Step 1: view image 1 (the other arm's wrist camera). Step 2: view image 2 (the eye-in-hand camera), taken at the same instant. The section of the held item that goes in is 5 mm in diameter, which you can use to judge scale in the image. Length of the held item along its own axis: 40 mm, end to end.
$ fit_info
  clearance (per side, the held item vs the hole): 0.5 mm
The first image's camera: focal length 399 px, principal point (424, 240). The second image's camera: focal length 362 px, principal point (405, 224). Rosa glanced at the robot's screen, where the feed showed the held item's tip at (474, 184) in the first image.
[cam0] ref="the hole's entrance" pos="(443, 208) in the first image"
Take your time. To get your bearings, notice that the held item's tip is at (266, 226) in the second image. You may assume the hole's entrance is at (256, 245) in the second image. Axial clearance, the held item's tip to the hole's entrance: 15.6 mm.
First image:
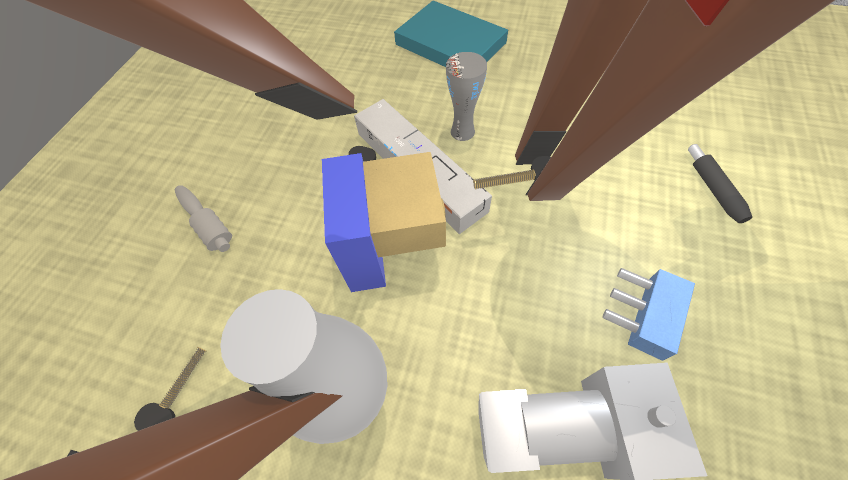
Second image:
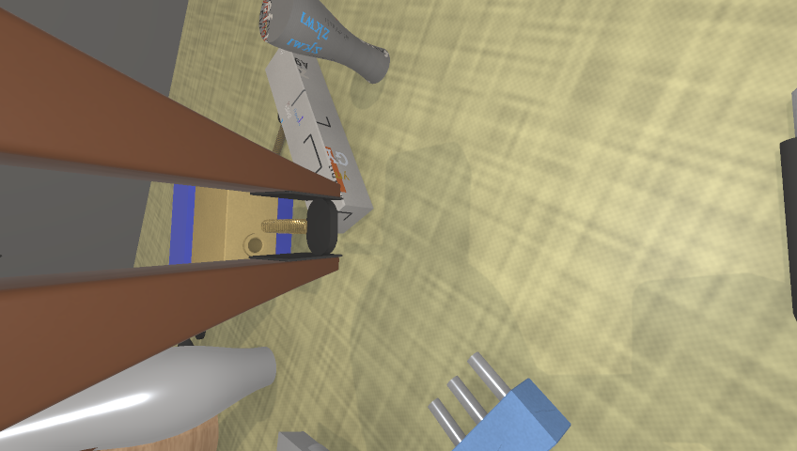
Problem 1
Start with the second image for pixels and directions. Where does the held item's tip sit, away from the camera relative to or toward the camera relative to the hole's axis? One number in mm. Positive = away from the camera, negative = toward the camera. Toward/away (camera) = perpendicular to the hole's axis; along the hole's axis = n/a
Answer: -4.6
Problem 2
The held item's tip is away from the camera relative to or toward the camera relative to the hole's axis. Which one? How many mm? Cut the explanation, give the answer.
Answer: Toward, 4.6 mm
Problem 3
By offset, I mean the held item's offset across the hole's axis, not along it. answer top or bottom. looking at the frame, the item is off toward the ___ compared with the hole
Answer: top
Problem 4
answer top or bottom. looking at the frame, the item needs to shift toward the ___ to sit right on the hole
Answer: bottom
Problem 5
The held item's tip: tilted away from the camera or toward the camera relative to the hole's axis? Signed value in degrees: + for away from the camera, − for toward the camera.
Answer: 1
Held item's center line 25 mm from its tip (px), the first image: (527, 175)
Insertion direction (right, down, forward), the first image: [-0.99, 0.16, -0.04]
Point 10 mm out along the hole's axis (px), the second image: (269, 246)
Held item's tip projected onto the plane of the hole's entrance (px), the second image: (245, 226)
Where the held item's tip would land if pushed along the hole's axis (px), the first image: (440, 189)
